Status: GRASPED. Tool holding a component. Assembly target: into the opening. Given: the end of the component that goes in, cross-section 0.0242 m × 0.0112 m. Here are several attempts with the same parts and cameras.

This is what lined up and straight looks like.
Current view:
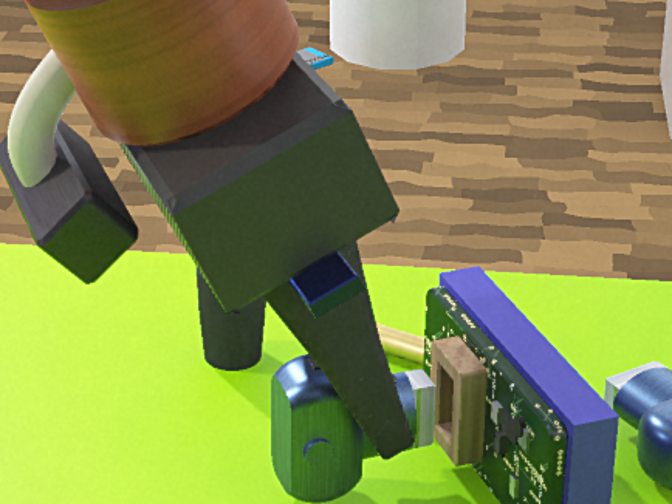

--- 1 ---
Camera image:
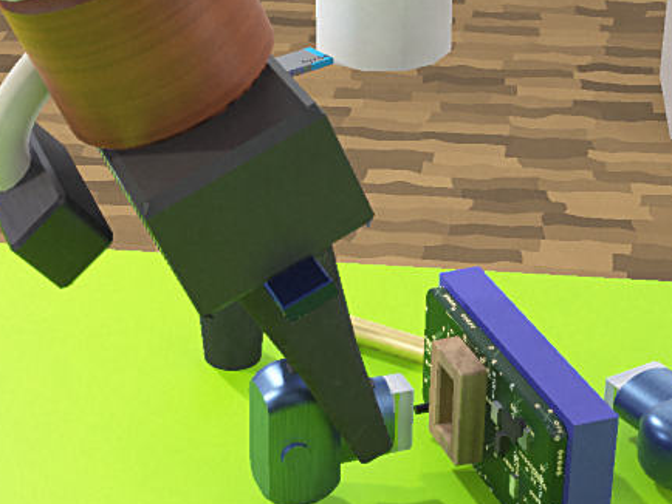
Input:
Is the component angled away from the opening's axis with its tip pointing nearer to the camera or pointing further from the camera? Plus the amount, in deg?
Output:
0°

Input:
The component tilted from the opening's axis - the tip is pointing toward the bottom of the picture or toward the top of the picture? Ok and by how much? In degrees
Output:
0°

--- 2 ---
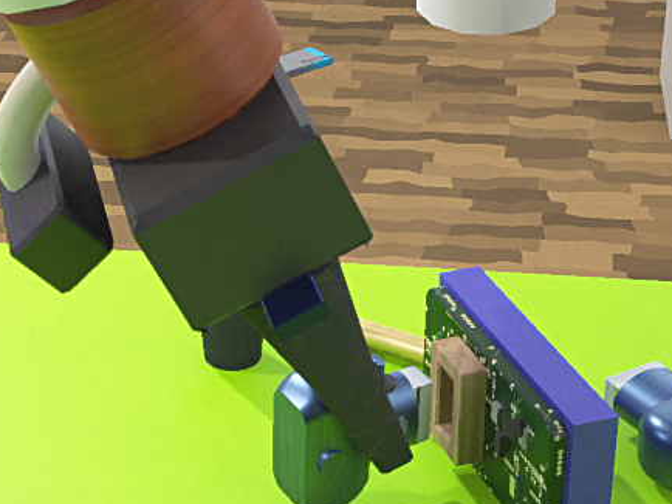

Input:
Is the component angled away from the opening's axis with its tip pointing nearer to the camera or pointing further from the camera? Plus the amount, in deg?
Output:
Further, 9°

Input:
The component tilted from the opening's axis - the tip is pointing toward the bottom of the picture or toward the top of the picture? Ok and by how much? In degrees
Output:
Up, 7°

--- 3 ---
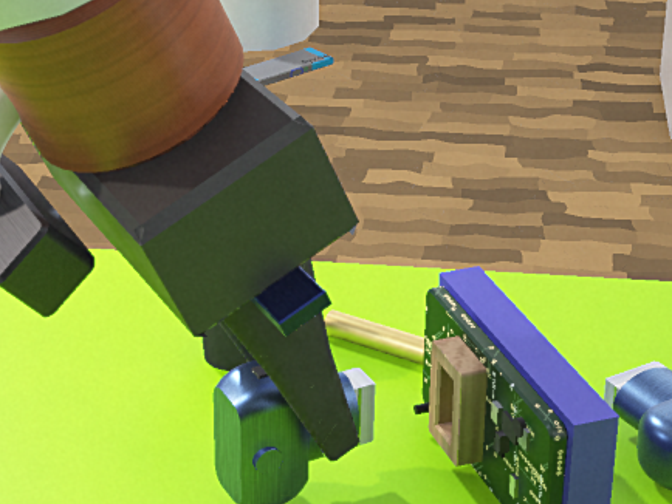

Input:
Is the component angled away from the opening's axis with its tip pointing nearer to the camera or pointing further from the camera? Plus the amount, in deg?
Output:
Further, 6°

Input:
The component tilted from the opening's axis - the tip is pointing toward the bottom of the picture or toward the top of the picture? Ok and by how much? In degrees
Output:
Up, 5°
